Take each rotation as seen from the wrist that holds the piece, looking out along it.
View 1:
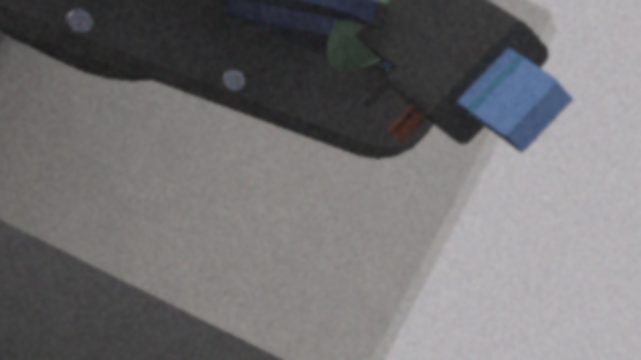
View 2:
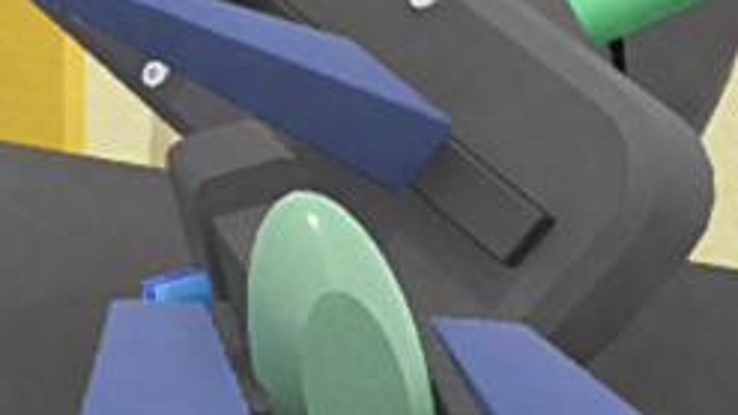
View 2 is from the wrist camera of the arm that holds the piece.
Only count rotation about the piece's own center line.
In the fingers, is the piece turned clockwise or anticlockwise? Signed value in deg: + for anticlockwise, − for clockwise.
21
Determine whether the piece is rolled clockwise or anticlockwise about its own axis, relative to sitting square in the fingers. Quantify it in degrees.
Anticlockwise, 21°
